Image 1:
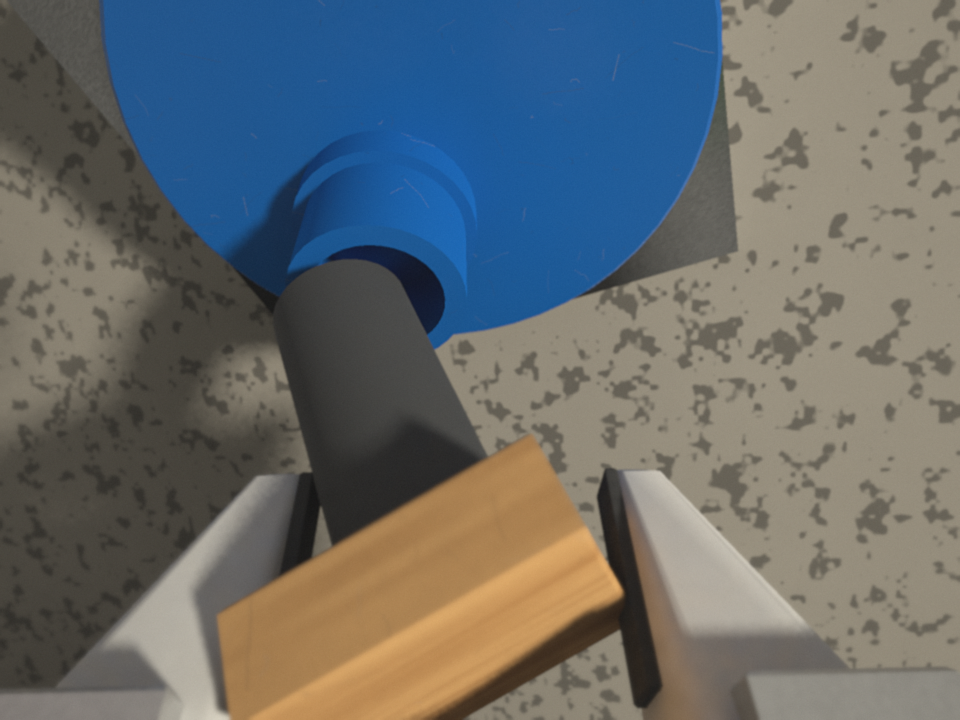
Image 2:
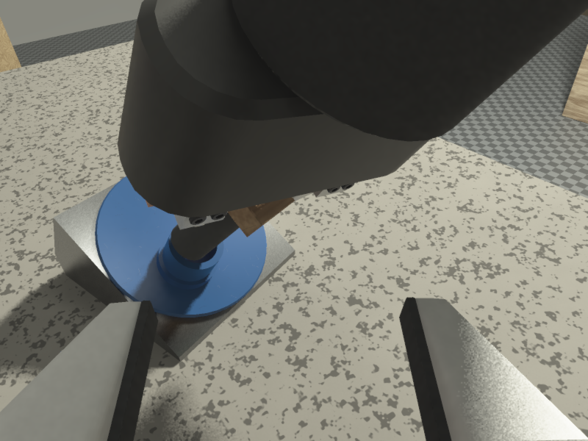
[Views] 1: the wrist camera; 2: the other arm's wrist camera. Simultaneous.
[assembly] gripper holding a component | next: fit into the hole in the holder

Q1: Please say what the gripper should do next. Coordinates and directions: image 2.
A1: Swing the component's back end 14 degrees to the left and 15 degrees toward the viewer, pivoting on its tip. Shift the component 3.7 mm to the right and 3.2 mm away from the viewer. Then push it straight in.
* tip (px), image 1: [342, 315]
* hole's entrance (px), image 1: [377, 300]
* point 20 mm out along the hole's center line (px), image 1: [364, 400]
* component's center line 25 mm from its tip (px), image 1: [390, 441]
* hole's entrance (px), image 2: [196, 243]
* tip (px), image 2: [189, 242]
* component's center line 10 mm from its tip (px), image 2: [200, 232]
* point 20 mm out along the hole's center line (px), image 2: [207, 225]
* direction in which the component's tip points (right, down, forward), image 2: [-0.67, 0.50, 0.55]
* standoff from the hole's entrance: 3.7 mm
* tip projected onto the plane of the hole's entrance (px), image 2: [187, 245]
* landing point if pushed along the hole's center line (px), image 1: [345, 298]
